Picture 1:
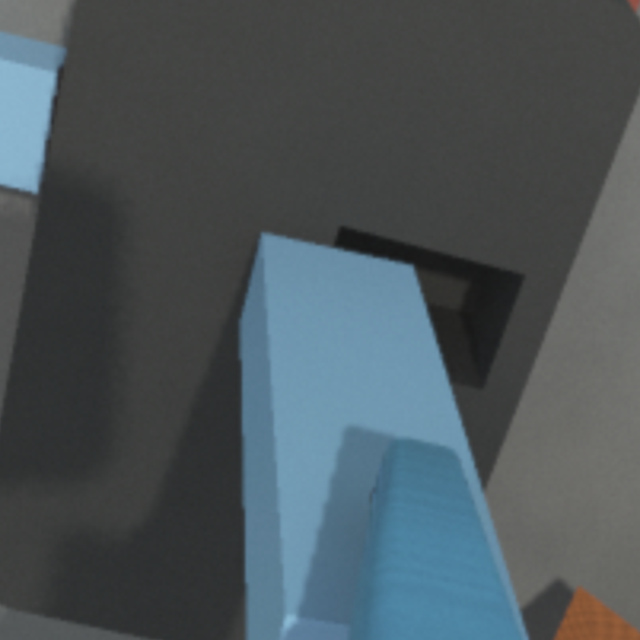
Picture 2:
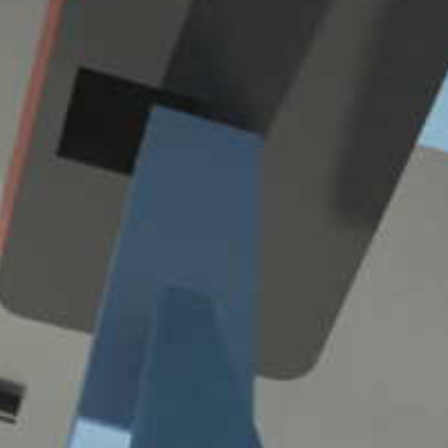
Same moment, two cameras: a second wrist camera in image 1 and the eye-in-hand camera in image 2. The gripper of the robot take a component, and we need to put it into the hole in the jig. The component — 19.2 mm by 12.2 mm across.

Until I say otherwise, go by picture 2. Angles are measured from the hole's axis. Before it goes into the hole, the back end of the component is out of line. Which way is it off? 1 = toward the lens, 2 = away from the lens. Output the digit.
2
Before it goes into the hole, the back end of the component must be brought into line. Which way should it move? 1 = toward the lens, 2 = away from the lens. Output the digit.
1
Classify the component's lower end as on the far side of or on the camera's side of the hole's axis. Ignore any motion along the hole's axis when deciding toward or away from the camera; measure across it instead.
far side
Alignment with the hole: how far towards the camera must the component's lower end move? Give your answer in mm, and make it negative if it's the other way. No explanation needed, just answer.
3
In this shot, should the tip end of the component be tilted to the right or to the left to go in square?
It should be tilted to the left.
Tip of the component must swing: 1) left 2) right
1
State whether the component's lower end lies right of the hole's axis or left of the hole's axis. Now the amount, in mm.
right, 11 mm
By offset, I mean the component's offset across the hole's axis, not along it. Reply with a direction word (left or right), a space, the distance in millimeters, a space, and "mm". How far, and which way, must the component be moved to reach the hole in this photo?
left 11 mm
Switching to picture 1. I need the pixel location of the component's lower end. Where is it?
(326, 293)
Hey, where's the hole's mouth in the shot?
(413, 310)
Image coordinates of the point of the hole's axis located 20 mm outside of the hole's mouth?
(418, 386)
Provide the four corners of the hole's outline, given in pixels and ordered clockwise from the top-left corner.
(339, 225), (525, 274), (482, 390), (304, 345)
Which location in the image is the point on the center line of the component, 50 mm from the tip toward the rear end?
(357, 493)
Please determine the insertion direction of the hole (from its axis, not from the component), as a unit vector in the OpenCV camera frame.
[-0.01, -0.52, 0.86]
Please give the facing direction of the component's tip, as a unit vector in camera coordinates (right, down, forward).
[-0.09, -0.47, 0.88]
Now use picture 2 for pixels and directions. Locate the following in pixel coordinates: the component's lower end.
(197, 149)
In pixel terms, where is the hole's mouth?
(134, 130)
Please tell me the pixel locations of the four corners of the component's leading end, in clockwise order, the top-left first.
(153, 103), (260, 134), (239, 194), (135, 164)
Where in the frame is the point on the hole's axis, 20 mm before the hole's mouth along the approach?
(130, 178)
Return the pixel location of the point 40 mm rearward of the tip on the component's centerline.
(179, 273)
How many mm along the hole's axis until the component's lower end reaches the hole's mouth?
1 mm
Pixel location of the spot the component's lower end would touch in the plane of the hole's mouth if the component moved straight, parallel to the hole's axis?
(197, 147)
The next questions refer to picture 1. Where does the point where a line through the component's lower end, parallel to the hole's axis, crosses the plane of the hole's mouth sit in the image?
(326, 289)
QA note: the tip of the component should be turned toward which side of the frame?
Right
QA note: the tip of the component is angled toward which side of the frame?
Left
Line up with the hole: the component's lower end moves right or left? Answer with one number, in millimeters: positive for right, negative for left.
11
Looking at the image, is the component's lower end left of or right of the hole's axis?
left
